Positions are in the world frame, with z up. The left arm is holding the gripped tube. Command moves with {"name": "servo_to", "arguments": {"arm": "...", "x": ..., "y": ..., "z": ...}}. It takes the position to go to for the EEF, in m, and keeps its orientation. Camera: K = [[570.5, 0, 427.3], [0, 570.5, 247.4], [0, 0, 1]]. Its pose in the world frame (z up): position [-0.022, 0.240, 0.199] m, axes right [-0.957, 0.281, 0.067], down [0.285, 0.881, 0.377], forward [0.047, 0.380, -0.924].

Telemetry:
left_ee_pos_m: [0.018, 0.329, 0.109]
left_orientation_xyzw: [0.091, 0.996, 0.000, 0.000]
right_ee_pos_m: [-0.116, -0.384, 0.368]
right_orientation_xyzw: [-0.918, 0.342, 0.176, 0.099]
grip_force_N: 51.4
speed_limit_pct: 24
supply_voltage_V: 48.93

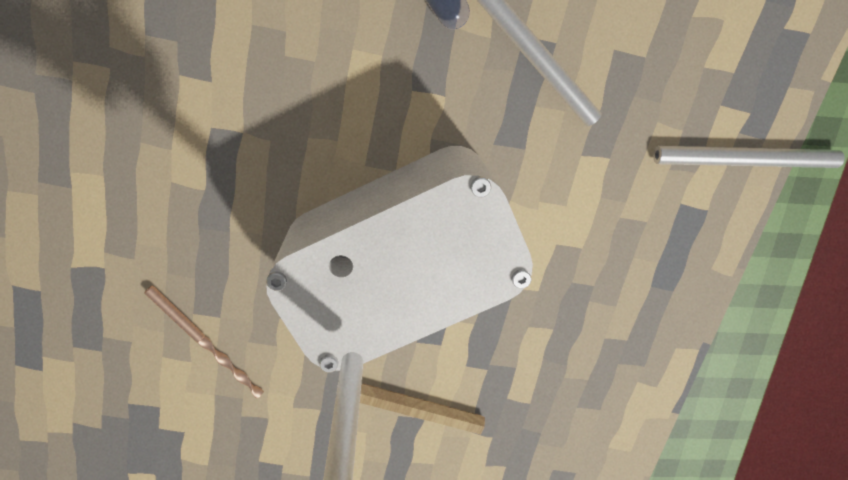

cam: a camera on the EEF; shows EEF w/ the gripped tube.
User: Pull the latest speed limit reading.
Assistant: 24%
